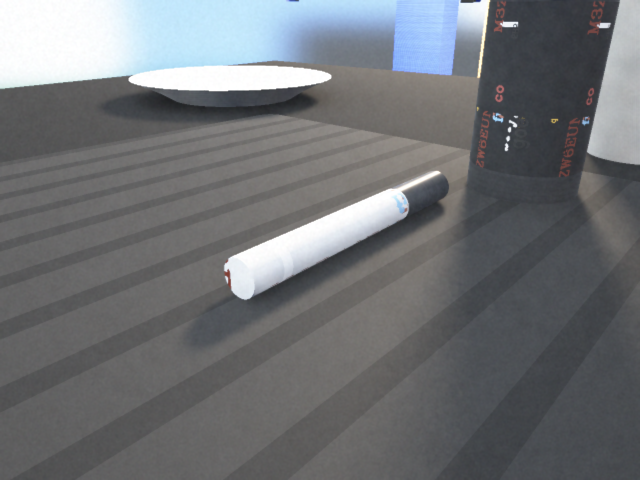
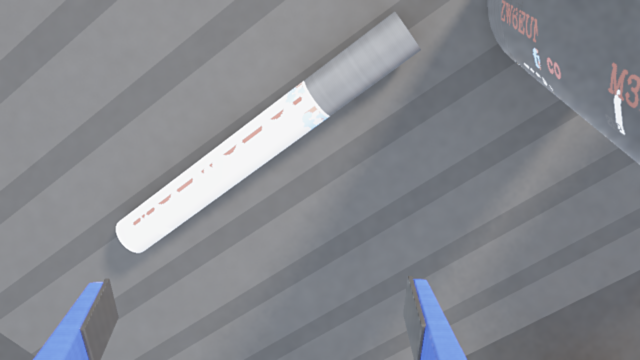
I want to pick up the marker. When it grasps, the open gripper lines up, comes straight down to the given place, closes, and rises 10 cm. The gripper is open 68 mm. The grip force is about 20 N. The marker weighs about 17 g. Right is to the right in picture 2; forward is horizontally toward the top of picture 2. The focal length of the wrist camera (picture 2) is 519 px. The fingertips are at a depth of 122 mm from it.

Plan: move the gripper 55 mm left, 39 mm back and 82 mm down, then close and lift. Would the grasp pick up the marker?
No

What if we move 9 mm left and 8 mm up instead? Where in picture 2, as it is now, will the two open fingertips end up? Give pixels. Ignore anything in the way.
[63, 323] and [372, 320]

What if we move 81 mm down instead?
[182, 146] and [366, 146]

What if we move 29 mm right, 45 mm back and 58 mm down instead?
[264, 281] and [444, 279]
